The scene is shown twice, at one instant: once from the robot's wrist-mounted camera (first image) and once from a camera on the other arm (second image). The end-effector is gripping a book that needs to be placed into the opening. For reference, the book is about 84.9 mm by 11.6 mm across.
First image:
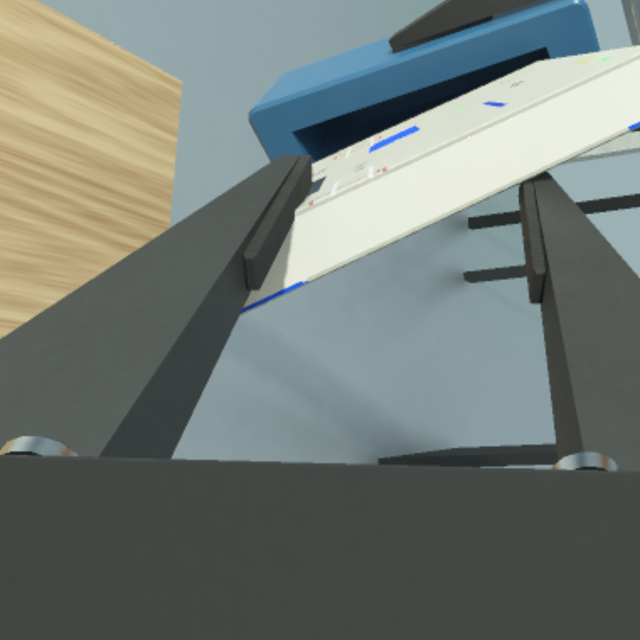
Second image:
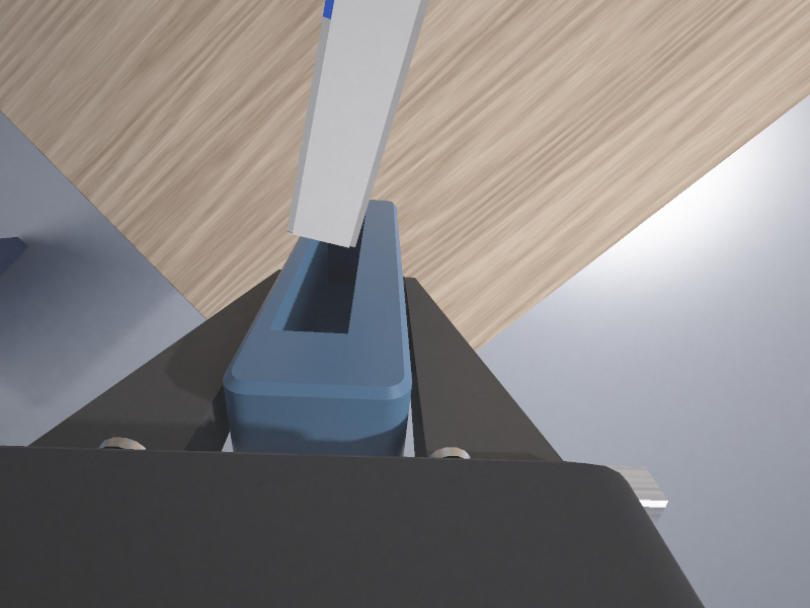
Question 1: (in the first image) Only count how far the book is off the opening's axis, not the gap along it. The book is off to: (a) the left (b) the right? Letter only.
a

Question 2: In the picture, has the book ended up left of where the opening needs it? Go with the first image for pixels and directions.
Yes

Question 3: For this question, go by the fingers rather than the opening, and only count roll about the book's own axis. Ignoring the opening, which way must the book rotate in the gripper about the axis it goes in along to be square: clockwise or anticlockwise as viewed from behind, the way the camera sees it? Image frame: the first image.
clockwise

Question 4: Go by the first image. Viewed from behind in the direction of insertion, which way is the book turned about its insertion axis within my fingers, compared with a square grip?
Anticlockwise

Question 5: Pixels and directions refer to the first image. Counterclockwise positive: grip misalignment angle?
+28°

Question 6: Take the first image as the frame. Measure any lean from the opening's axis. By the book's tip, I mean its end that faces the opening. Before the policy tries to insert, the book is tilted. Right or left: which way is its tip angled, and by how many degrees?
Left, 4 degrees

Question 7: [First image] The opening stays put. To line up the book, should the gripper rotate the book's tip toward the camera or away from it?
Rotate the tip 19° toward the camera.

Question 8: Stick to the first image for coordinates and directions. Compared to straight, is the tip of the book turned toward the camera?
No

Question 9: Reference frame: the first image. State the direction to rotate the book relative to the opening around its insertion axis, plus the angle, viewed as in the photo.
clockwise, 4°

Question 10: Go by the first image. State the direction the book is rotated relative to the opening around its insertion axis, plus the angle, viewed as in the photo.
counterclockwise, 4°

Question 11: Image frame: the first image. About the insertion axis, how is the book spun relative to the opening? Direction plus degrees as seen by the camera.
CCW 4°
